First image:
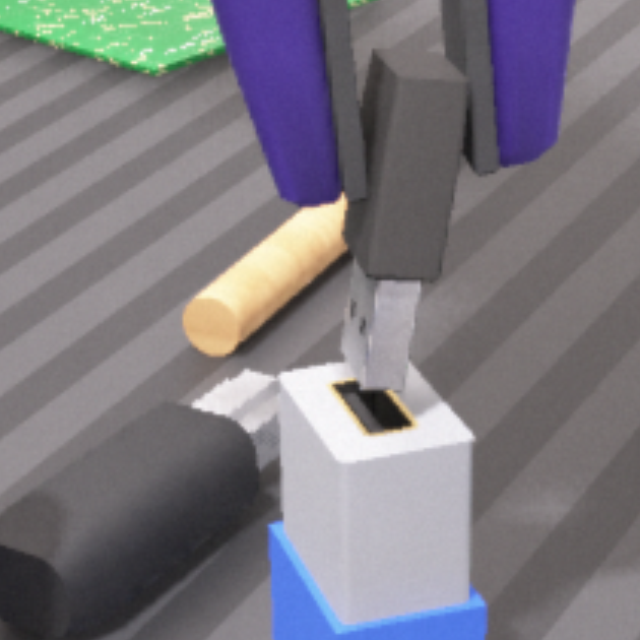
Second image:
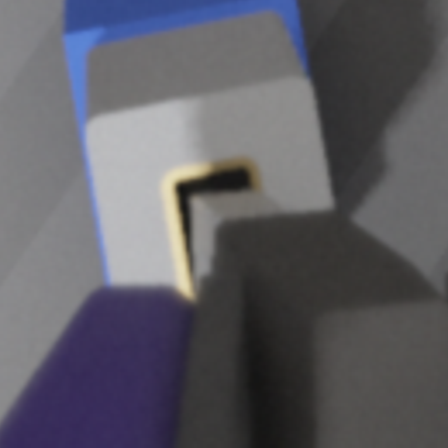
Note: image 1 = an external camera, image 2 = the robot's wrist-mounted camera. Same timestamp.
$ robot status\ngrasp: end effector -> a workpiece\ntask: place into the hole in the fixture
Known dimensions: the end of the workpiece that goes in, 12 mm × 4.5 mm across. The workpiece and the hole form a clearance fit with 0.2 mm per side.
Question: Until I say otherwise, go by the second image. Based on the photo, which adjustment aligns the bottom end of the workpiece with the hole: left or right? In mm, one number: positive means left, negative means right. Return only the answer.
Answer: -0.1
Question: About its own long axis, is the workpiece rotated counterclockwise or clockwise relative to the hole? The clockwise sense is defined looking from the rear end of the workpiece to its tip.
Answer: Clockwise
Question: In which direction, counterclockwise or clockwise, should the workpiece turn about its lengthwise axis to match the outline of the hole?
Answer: Counterclockwise
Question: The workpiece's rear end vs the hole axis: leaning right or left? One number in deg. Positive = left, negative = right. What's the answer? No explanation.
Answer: -11
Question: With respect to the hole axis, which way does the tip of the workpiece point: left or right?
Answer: Left
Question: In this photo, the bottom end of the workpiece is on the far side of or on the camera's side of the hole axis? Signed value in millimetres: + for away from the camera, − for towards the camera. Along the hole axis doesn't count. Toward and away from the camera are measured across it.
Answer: 0.1
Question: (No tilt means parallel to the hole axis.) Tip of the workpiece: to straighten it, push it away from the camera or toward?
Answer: Toward
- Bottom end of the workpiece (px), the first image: [371, 370]
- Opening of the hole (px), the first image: [371, 405]
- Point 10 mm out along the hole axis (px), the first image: [371, 319]
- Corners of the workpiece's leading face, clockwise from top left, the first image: [339, 349], [380, 351], [404, 392], [360, 390]
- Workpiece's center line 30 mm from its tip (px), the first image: [416, 84]
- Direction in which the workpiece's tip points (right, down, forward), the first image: [-0.06, 0.90, 0.44]
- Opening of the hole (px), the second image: [227, 271]
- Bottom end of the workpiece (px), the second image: [230, 295]
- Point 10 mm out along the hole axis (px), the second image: [238, 327]
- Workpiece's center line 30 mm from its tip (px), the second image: [377, 440]
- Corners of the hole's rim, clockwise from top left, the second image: [170, 179], [249, 163], [284, 362], [205, 379]
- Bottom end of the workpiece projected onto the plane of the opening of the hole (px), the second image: [226, 272]
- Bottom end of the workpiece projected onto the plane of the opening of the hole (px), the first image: [371, 405]
